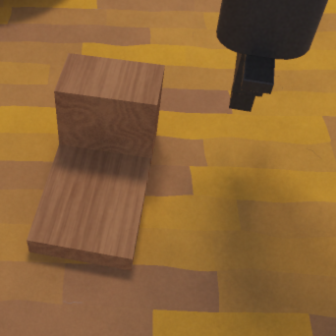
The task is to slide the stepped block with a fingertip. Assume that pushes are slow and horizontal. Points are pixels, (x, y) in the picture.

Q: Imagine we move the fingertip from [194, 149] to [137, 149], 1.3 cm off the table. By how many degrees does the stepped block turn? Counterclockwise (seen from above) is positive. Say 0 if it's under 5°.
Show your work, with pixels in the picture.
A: In the picture, it goes mostly left.
The center of mass is at [104, 140]. Projected to the push's height, it's at [104, 149].
The push's line passes through the center of mass.
Pushing left, through the center of mass, slides it with almost no turn.
Answer: 0
